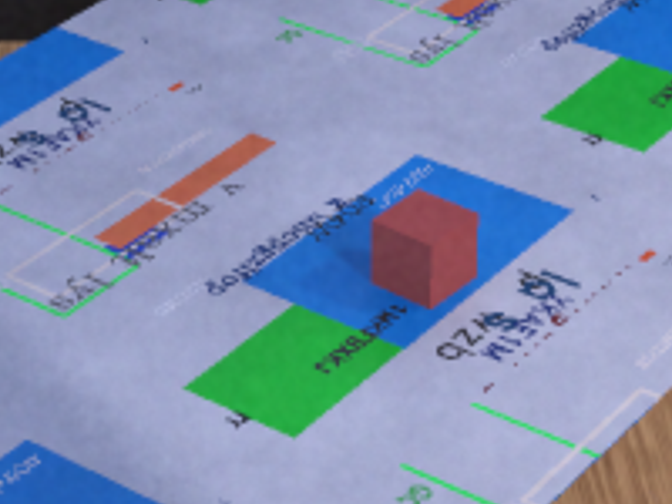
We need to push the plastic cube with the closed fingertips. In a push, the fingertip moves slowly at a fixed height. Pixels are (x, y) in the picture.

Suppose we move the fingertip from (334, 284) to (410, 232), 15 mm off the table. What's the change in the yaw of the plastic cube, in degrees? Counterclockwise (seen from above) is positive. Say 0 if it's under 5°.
-27
